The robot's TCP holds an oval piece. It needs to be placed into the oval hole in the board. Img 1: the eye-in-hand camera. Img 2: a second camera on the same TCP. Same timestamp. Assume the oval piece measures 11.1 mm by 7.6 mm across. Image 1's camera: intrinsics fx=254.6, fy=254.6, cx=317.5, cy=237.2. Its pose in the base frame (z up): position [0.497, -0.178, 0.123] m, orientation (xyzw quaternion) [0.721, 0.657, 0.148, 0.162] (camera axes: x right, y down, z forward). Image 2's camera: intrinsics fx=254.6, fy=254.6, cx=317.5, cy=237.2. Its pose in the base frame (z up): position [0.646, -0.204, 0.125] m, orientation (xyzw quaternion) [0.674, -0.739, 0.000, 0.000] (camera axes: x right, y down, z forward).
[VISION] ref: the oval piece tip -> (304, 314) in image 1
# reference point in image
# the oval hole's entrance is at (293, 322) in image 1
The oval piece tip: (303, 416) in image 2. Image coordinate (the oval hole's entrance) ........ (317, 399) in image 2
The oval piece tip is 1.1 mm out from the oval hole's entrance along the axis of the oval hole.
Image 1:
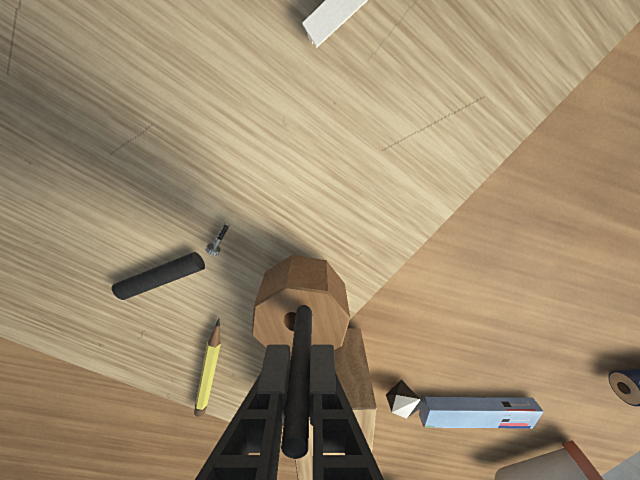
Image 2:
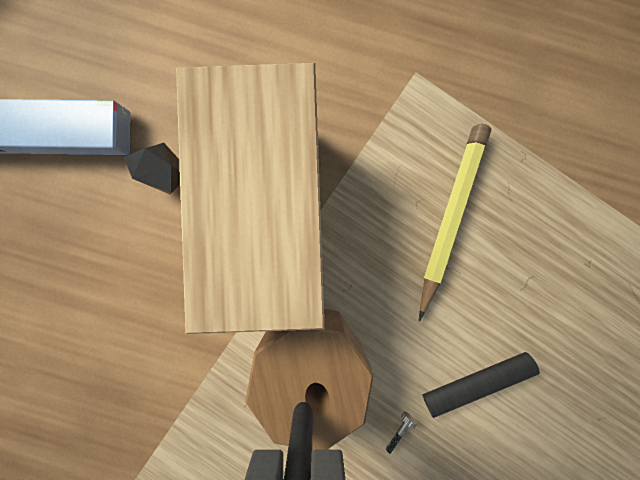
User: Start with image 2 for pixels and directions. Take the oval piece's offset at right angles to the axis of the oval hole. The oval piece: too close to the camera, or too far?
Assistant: Too far
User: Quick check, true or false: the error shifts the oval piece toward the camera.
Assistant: False
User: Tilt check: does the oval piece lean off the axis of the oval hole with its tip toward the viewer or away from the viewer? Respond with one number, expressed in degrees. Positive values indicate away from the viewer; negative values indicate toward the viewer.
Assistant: 0.0
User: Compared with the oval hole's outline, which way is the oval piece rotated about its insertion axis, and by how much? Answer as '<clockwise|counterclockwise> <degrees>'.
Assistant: clockwise 12.4
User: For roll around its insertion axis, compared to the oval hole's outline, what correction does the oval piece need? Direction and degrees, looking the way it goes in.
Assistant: Counterclockwise 12.4°
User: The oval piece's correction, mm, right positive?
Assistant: 5.1 mm
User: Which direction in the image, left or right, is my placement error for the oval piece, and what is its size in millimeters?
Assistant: Left, 5.1 mm
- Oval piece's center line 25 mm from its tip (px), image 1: (300, 360)
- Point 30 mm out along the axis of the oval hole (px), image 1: (286, 379)
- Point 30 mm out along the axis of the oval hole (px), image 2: (317, 472)
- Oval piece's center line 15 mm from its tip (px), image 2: (300, 450)
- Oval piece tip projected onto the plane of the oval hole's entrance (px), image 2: (303, 414)
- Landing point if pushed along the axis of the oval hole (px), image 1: (304, 312)
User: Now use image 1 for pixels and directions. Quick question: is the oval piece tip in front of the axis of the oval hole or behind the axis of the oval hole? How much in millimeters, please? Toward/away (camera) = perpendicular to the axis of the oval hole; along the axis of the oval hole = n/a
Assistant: In front, 6.4 mm
